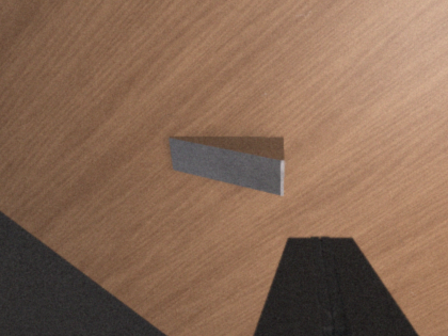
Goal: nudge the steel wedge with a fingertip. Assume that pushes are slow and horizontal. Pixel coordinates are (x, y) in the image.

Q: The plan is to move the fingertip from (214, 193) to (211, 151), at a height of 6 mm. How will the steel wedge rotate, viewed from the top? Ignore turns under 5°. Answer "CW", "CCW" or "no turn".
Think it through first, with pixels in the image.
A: In the image, it goes mostly up.
The center of mass is at (242, 160). Projected to the push's height, it's at (243, 156).
The push's line passes left of the center of mass.
Pushing up, left of the center of mass, turns it clockwise.
Answer: CW
